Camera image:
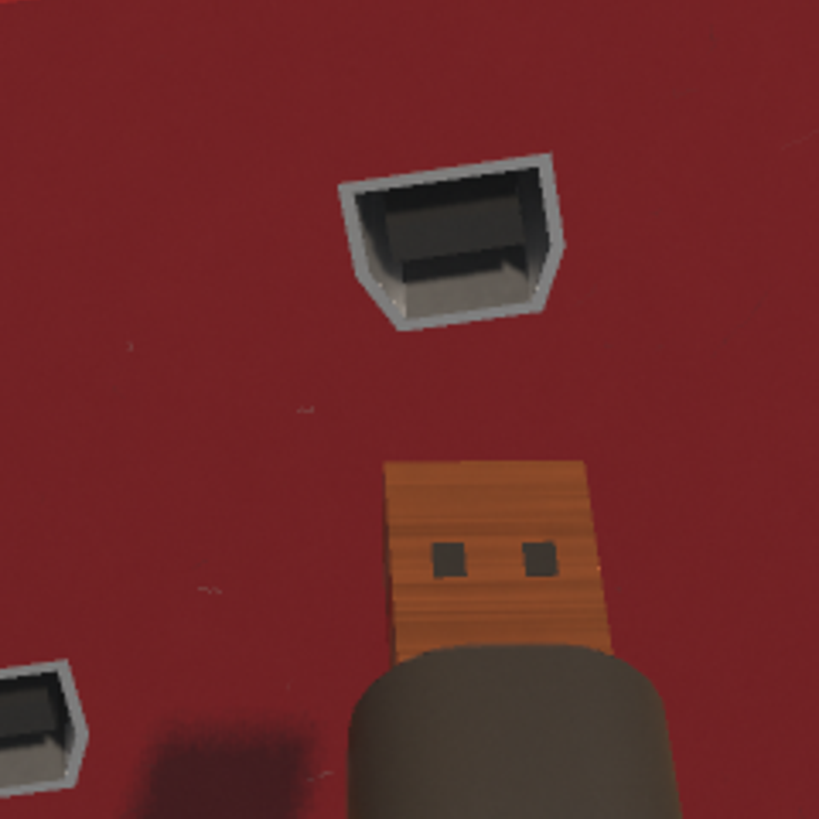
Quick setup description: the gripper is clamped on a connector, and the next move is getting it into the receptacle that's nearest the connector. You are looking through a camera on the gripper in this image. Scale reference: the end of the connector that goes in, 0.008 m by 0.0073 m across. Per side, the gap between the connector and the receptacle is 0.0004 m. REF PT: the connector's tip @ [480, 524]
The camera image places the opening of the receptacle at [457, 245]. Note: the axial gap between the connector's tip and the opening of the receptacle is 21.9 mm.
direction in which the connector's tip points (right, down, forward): [-0.04, -0.52, 0.86]
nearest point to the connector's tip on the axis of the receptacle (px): [493, 581]
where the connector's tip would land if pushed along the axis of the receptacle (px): [445, 192]
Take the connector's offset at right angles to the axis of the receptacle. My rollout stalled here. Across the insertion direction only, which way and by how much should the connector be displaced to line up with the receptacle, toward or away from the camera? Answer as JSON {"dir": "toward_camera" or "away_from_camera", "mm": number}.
{"dir": "away_from_camera", "mm": 3.3}
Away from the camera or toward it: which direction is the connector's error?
Toward the camera.
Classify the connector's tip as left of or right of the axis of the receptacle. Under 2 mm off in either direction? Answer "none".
none
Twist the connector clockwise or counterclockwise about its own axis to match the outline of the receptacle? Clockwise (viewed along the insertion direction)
counterclockwise
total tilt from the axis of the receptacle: 0°
